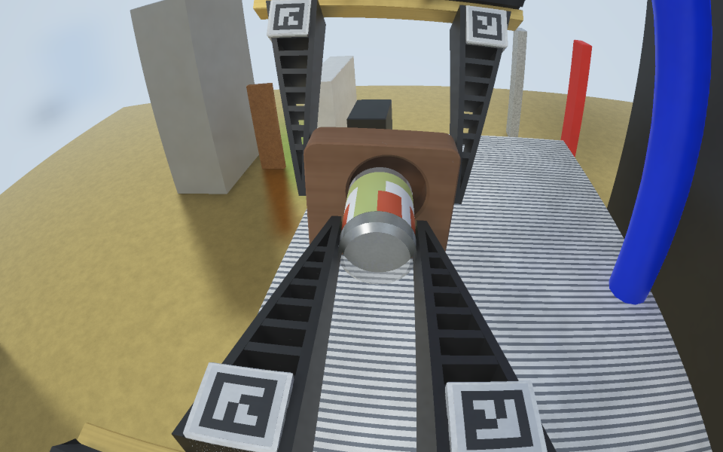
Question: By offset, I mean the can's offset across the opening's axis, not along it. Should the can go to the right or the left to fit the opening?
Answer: It should go to the right.
